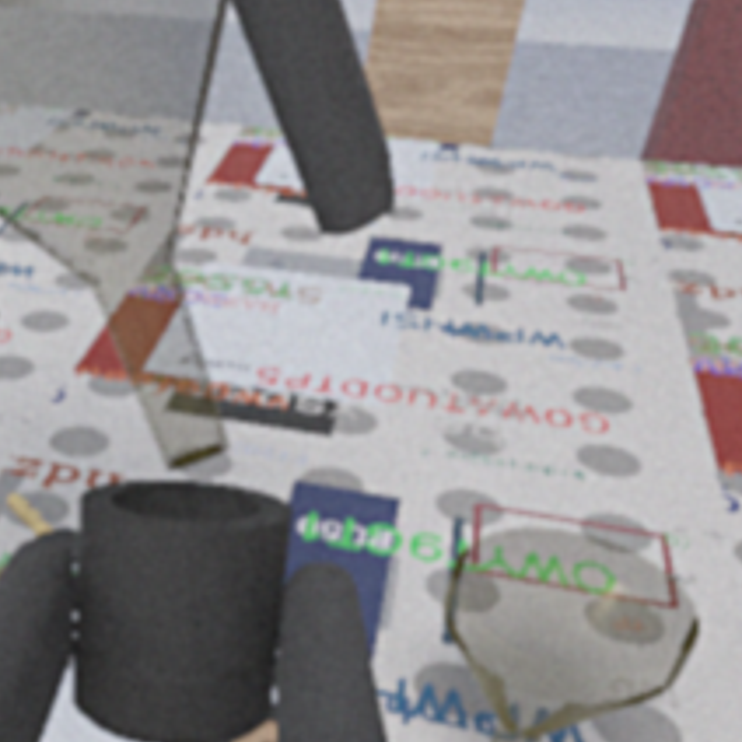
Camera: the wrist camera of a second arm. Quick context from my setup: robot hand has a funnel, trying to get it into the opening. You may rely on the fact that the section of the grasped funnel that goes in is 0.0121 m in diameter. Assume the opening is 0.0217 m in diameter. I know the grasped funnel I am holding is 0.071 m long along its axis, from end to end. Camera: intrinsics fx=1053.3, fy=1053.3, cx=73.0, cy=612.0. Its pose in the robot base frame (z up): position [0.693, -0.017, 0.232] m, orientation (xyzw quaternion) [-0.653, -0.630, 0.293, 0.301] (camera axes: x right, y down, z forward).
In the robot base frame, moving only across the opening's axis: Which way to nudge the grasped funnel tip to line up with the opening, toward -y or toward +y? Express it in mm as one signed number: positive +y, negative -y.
-2.1
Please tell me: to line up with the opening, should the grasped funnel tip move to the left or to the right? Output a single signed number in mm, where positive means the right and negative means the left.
-1.4
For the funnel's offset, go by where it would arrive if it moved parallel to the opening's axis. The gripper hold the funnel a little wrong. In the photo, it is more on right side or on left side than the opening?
Right side
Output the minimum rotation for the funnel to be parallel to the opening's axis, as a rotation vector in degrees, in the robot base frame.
[-22, 6, -8]
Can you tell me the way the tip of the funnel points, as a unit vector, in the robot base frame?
[0.42, 0.34, -0.84]
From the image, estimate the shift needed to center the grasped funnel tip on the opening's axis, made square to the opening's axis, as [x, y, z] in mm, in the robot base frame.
[4.3, -2.1, 1.7]
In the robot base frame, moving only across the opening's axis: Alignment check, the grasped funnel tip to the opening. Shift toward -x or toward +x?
+x
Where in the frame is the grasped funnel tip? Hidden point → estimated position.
(198, 457)
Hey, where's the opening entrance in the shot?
(185, 502)
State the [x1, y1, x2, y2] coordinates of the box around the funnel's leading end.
[166, 445, 230, 470]
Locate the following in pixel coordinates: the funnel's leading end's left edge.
(166, 469)
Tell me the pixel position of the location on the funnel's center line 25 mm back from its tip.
(138, 289)
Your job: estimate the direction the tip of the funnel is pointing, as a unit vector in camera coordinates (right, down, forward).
[0.36, 0.90, 0.23]
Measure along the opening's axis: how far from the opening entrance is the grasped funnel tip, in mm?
5.5 mm
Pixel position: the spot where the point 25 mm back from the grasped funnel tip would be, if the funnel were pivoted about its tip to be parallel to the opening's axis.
(212, 277)
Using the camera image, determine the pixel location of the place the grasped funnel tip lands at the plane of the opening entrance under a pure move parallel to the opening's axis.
(195, 494)
